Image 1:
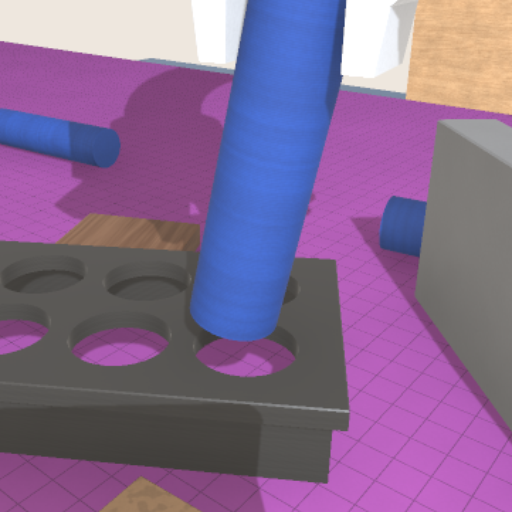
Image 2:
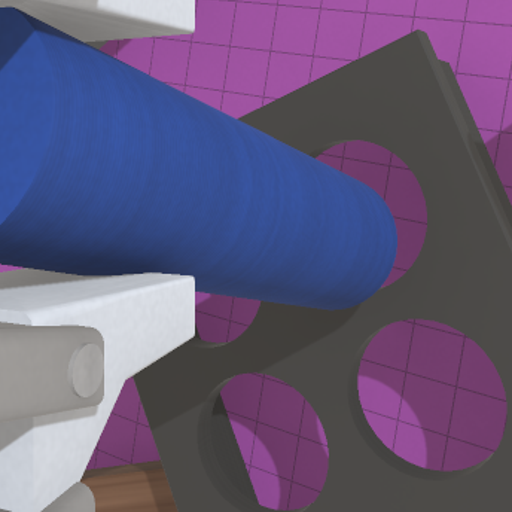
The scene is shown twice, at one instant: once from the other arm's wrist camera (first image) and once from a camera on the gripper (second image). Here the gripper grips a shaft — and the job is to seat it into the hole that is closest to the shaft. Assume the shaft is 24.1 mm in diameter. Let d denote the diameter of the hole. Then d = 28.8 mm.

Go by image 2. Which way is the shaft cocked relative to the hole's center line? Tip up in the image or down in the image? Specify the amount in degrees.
11 degrees down
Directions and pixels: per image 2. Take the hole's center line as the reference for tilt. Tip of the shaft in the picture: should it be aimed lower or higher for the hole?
higher
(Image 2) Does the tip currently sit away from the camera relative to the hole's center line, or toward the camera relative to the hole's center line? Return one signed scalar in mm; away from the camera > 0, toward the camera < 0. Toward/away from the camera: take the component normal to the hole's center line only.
1.3
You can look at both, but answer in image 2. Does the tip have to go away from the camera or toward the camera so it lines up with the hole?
Toward
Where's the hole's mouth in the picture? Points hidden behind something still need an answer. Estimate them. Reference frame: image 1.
(245, 345)
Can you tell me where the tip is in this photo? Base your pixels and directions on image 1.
(233, 312)
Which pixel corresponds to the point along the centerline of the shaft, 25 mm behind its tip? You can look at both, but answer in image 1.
(251, 233)
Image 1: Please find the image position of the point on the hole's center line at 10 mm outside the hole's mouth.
(246, 313)
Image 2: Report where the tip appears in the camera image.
(331, 242)
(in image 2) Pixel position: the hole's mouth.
(350, 216)
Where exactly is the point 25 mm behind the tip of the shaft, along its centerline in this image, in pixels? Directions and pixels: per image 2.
(273, 224)
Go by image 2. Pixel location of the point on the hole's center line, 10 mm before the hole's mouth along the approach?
(330, 219)
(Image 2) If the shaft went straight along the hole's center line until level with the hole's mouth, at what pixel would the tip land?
(348, 238)
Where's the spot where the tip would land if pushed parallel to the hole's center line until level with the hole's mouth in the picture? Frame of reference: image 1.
(233, 340)
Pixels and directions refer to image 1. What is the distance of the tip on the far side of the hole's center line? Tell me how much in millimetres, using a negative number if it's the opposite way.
2.2
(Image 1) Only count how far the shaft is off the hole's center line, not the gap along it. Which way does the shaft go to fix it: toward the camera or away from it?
Toward the camera, 2.2 mm.
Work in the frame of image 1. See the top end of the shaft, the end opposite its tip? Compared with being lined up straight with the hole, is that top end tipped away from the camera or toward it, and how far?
Toward the camera, 5 degrees.
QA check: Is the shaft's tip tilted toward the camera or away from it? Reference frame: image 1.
The tip is tilted 5° away from the camera.
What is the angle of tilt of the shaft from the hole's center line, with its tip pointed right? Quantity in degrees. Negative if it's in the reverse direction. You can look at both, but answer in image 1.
-10
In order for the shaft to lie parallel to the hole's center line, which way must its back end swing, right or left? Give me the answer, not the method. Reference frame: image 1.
Left
